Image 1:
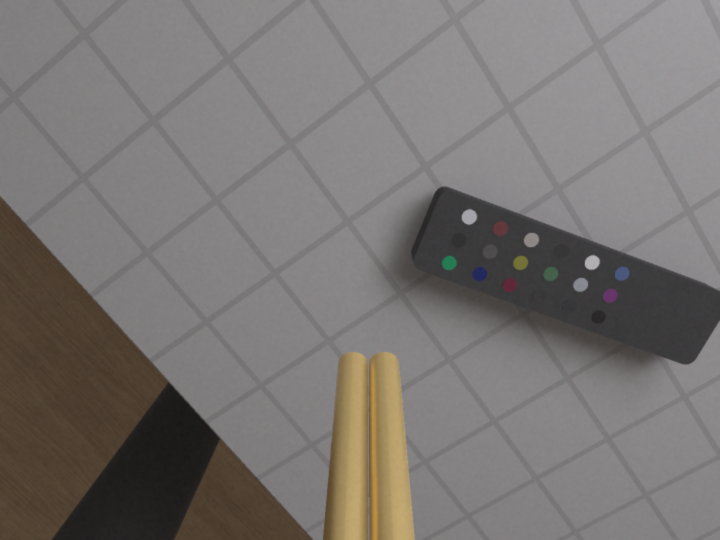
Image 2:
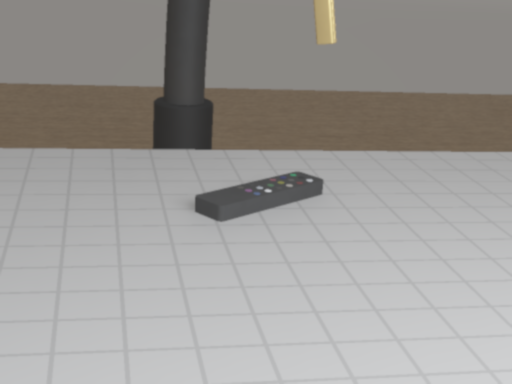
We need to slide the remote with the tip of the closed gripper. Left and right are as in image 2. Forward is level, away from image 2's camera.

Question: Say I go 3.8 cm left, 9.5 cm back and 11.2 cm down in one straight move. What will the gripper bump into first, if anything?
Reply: Nothing
